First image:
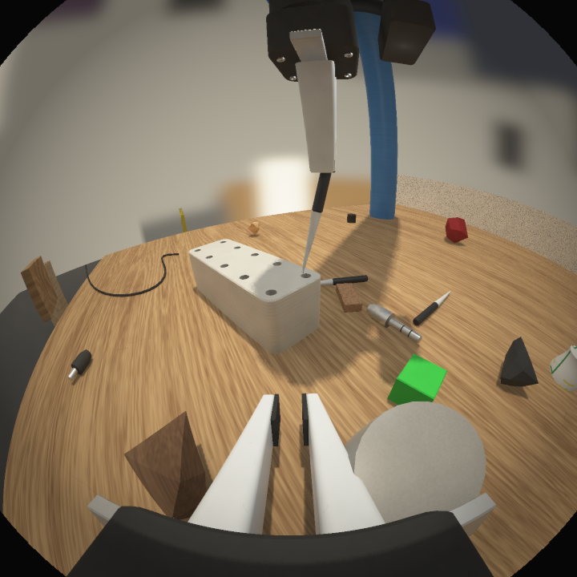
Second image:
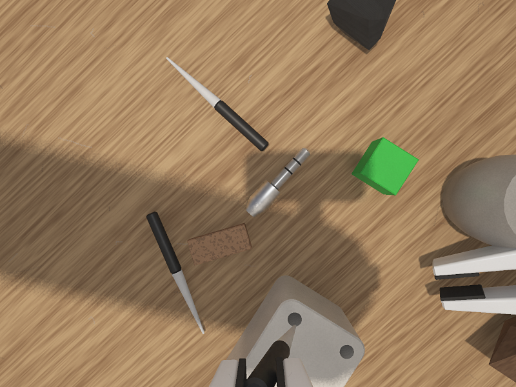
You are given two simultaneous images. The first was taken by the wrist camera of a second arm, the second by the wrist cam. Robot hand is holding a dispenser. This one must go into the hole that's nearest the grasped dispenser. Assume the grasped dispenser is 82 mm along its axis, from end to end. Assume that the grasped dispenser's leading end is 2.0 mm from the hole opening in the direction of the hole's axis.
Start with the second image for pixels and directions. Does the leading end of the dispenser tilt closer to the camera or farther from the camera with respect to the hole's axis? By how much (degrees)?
14° farther

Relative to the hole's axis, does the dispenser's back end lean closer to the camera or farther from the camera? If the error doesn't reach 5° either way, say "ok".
closer

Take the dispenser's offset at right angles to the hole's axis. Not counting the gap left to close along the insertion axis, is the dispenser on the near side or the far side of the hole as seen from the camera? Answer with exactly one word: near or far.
far

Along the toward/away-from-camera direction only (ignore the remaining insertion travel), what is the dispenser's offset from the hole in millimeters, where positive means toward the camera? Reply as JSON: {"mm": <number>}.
{"mm": -2.3}

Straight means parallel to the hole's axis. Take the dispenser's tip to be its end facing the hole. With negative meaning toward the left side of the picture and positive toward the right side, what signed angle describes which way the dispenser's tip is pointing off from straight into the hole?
+10°
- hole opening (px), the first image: (305, 275)
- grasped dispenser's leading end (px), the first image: (302, 272)
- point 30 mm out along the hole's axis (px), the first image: (305, 233)
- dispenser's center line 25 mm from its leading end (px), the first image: (311, 237)
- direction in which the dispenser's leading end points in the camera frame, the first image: [-0.21, 0.92, 0.34]
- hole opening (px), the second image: (294, 319)
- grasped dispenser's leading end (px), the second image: (295, 326)
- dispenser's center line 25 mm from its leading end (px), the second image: (287, 338)
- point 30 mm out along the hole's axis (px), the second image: (301, 349)
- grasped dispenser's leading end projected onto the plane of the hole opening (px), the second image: (294, 324)
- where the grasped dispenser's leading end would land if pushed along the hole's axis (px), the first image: (302, 275)

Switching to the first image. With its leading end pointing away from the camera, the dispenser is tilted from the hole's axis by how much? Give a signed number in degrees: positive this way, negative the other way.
-10

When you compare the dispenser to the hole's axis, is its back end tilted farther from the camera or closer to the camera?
farther
